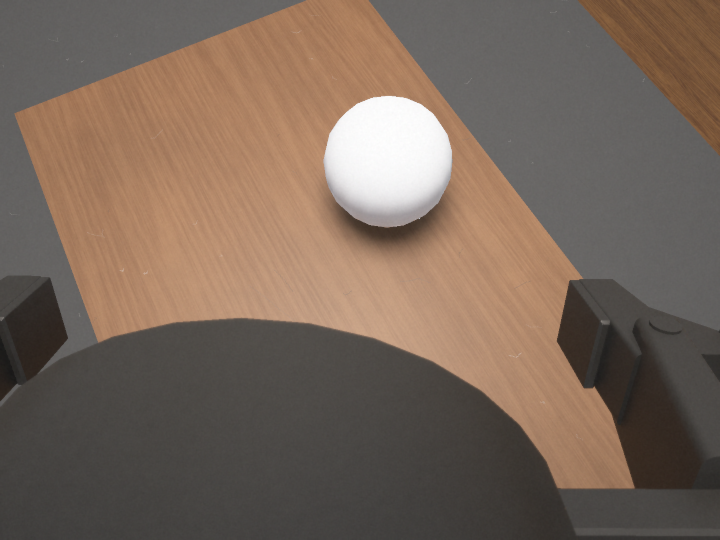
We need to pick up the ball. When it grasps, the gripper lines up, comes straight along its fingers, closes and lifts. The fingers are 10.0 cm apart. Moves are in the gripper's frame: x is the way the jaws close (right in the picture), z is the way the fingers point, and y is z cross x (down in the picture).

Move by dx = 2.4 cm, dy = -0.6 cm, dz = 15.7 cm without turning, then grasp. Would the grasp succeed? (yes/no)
no

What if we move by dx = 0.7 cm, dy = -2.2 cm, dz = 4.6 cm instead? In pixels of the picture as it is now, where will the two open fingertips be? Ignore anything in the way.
[158, 142] and [545, 144]
